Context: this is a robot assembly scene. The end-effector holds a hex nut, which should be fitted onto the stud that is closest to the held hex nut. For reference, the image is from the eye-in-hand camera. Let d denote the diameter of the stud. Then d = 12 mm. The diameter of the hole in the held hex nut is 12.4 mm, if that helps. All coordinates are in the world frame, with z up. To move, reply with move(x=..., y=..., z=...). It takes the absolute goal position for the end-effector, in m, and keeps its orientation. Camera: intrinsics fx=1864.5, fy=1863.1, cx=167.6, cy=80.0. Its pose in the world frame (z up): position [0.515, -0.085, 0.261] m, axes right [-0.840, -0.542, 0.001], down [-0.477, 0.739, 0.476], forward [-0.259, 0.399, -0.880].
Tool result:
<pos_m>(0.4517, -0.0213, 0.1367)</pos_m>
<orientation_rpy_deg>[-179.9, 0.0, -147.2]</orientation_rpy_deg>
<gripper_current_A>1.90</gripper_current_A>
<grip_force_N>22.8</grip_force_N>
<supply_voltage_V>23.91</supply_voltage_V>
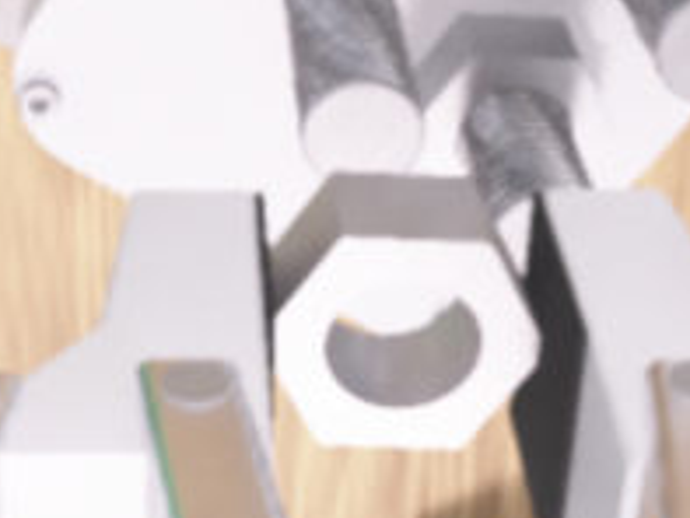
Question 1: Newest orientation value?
[-179.9, 0.0, -147.2]
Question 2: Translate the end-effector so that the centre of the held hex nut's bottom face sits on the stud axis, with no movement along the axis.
move(x=0.4516, y=-0.0211, z=0.1367)
